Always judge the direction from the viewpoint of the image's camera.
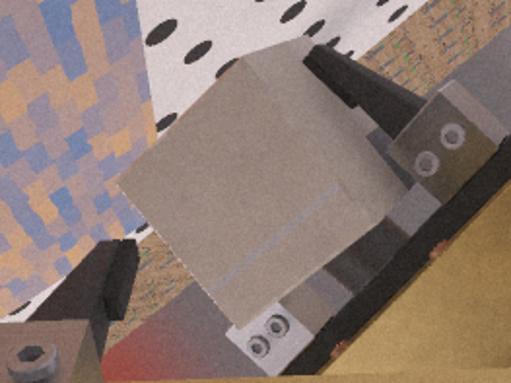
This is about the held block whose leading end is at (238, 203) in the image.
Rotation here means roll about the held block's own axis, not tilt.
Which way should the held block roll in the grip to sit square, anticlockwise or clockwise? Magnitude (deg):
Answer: anticlockwise, 9 degrees

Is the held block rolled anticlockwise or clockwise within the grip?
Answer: clockwise
